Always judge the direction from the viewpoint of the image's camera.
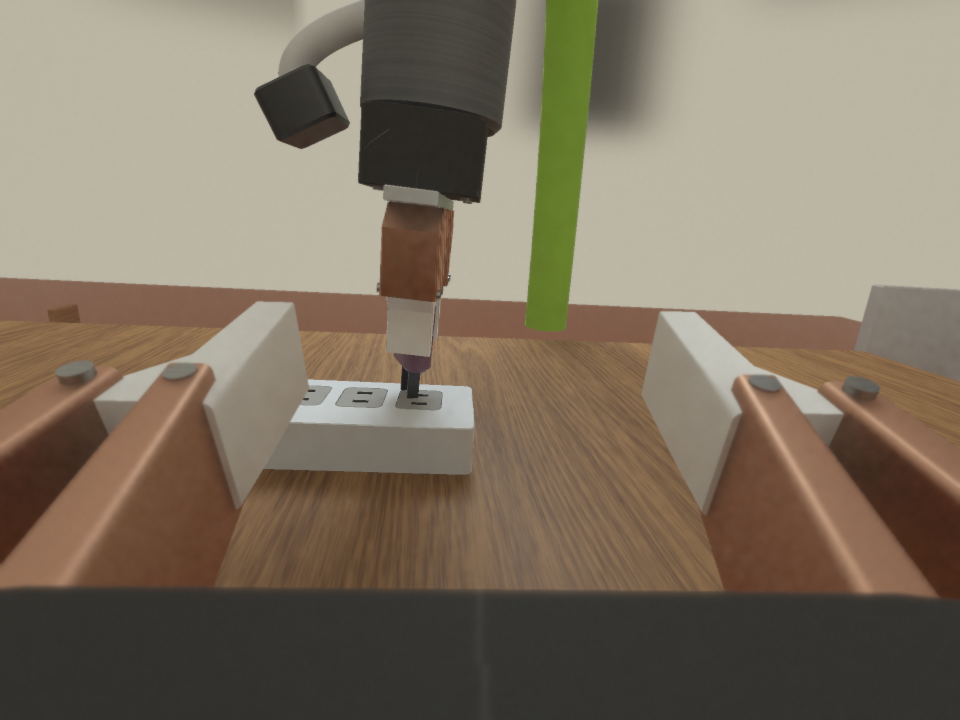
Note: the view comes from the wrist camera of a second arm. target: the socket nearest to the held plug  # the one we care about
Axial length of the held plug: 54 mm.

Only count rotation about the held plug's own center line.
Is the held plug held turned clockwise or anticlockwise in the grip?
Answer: anticlockwise
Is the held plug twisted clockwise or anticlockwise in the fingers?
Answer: anticlockwise
